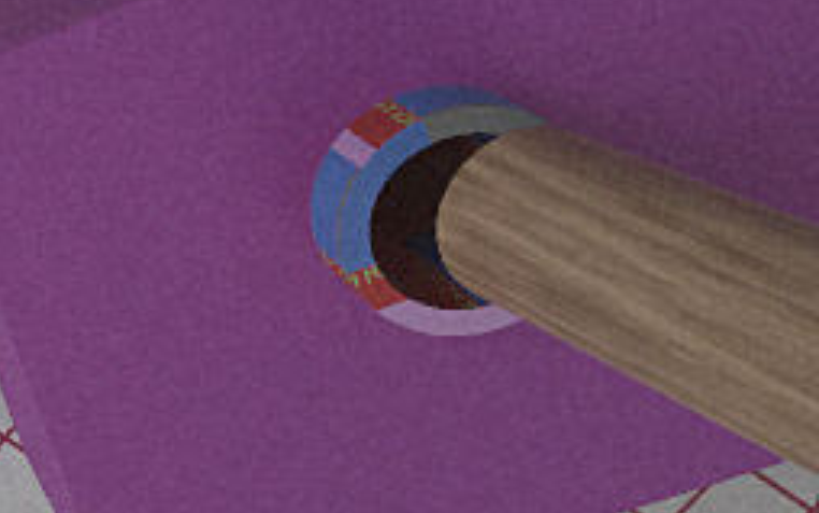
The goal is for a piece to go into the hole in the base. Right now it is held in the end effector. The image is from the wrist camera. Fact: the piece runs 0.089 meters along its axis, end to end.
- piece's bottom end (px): [526, 214]
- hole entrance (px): [467, 222]
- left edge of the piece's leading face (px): [438, 215]
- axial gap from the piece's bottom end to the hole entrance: 1.4 mm
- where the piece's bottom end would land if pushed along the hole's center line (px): [518, 209]
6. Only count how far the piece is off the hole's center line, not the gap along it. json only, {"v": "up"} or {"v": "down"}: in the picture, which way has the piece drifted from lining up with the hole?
{"v": "up"}
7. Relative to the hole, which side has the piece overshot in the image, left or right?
Right
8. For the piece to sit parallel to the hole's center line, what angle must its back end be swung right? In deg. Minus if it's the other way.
-10
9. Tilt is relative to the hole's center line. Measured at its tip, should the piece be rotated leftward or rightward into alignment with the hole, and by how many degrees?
Rightward, 10°
